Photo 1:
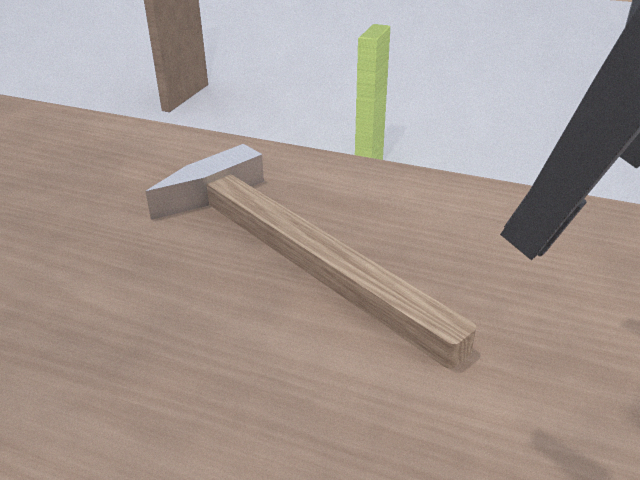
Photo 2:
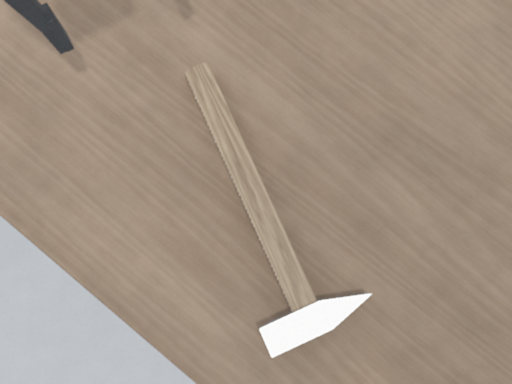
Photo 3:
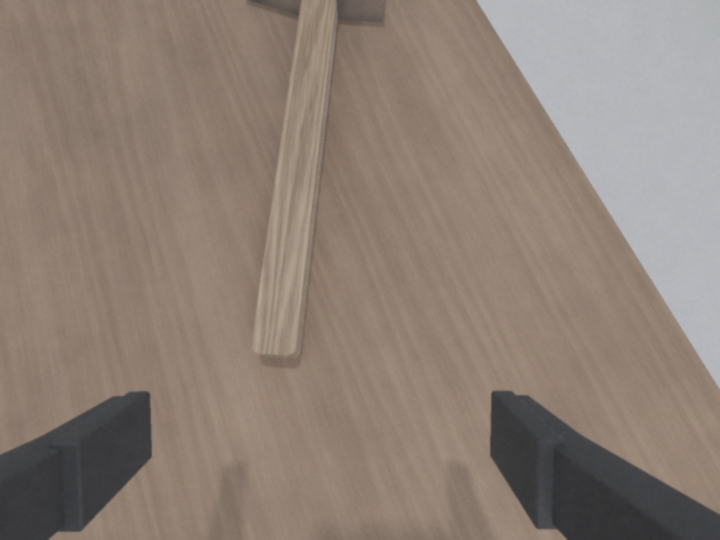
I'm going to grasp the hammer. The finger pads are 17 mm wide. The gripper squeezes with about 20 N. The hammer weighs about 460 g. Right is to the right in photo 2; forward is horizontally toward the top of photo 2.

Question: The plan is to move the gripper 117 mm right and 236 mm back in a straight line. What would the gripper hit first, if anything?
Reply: Nothing
